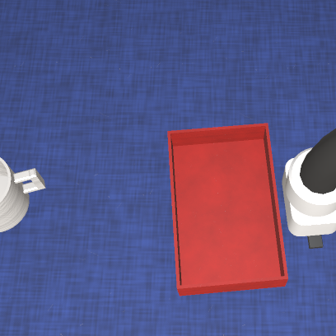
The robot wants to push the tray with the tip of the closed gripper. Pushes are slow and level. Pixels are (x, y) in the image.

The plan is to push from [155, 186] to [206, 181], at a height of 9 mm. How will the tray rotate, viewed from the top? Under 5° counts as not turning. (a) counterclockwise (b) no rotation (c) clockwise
c
